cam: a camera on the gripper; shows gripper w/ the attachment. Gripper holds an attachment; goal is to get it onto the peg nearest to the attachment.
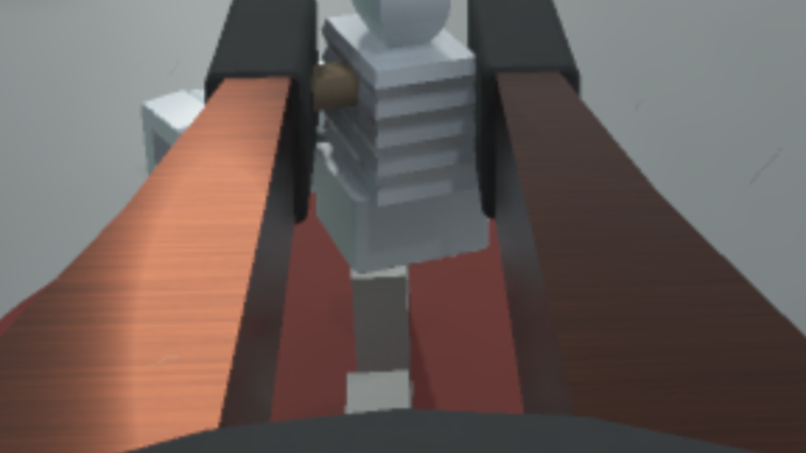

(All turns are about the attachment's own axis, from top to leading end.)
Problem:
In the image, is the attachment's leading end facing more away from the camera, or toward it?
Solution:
away

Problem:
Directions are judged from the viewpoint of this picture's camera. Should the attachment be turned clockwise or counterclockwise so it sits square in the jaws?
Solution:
clockwise

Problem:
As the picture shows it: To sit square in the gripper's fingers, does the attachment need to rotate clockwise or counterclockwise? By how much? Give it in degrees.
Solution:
19.2° clockwise
